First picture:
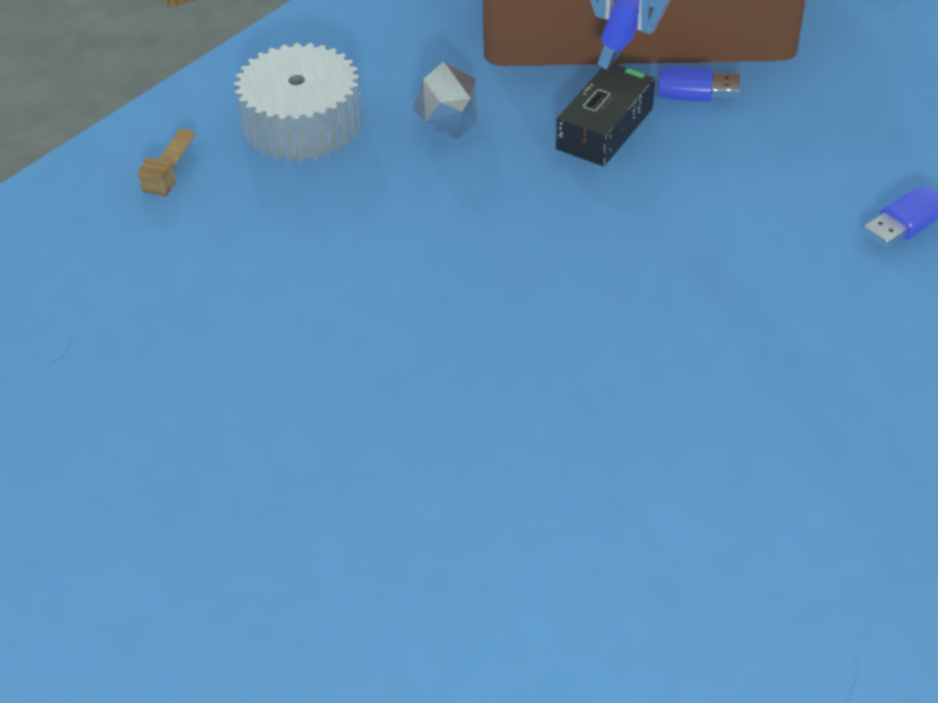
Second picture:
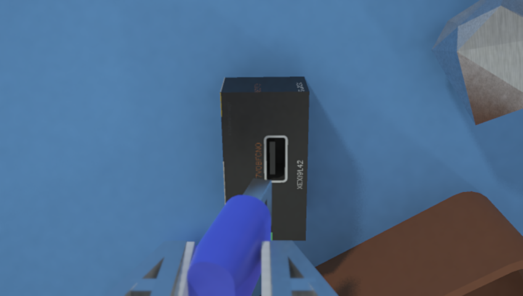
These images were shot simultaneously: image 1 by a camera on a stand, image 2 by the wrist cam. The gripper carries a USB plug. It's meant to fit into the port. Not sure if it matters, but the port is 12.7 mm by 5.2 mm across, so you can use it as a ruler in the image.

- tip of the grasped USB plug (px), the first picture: (608, 59)
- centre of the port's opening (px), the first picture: (596, 100)
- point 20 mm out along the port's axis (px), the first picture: (598, 60)
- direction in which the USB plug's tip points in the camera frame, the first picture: [-0.21, 0.57, 0.79]
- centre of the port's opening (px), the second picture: (275, 159)
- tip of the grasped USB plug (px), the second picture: (262, 201)
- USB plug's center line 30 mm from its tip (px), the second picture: (219, 279)
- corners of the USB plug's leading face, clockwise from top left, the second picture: (253, 177), (272, 179), (271, 225), (253, 222)
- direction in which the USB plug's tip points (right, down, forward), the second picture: [0.26, -0.37, 0.89]
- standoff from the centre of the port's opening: 20.7 mm
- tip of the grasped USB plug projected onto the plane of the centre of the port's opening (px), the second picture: (262, 166)
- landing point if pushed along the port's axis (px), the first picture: (606, 100)
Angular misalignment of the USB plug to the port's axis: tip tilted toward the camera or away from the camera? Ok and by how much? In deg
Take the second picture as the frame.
toward, 0.4°
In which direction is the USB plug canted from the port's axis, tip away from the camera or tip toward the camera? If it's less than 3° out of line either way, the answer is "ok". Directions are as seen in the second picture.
ok
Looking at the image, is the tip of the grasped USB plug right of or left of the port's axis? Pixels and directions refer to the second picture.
left
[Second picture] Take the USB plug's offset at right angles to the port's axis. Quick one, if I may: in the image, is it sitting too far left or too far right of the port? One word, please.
left
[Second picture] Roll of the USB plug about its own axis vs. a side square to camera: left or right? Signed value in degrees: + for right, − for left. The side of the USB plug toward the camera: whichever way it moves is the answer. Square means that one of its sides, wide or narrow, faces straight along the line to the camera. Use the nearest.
-25.1
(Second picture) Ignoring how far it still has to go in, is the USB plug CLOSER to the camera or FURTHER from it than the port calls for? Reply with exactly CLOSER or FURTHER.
FURTHER
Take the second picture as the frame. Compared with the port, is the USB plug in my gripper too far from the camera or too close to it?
It's too far from the camera.
